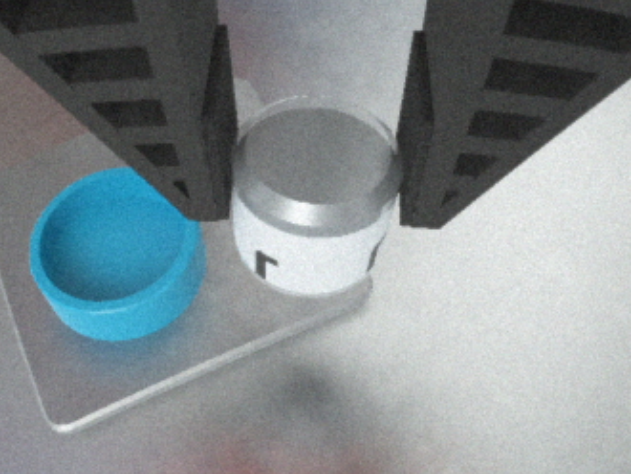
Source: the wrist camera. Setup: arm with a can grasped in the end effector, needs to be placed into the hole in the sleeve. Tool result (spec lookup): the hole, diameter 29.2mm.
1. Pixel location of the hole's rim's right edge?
(184, 216)
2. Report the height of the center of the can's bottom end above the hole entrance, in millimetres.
15.3 mm
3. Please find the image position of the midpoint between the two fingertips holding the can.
(315, 174)
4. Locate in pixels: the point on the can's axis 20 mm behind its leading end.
(317, 162)
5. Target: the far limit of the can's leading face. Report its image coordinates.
(293, 193)
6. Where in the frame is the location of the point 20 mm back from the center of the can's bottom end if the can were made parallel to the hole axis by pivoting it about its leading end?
(310, 161)
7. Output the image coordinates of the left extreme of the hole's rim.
(39, 254)
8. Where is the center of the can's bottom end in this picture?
(308, 239)
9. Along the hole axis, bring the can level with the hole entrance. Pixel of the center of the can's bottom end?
(307, 285)
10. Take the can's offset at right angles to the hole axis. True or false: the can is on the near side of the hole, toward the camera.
True
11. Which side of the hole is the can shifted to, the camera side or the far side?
The camera side, 21.0 mm.
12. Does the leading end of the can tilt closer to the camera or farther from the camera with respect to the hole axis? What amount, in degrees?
farther, 0.9 degrees
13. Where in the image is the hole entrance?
(110, 234)
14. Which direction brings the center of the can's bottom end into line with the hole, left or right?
left
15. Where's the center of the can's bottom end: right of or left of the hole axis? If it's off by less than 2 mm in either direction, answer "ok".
right
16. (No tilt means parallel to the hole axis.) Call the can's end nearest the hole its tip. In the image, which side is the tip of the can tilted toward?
Left
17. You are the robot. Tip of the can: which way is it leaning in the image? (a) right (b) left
b
